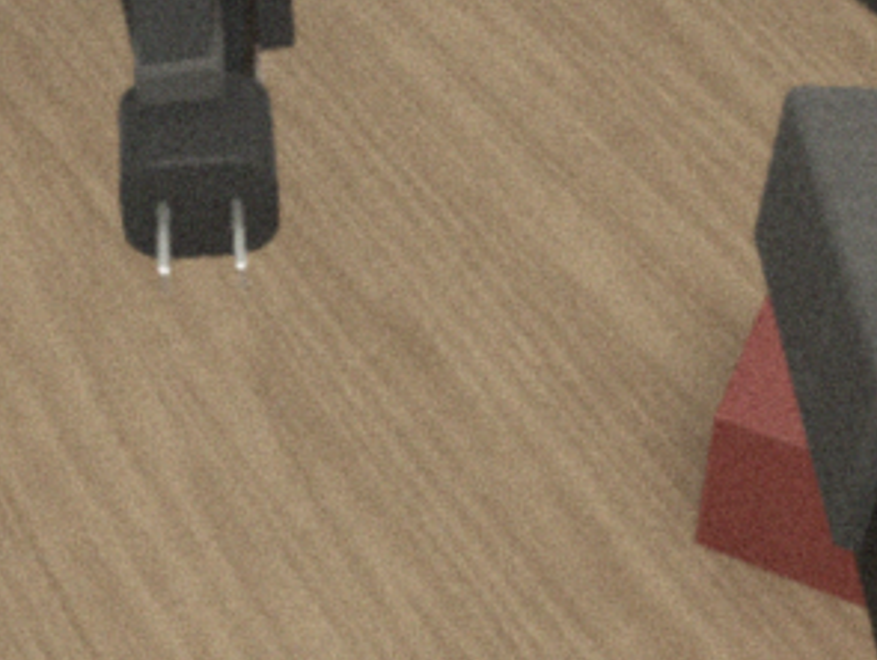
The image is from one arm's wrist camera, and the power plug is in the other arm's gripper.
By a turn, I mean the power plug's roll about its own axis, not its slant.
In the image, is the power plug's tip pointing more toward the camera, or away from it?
toward
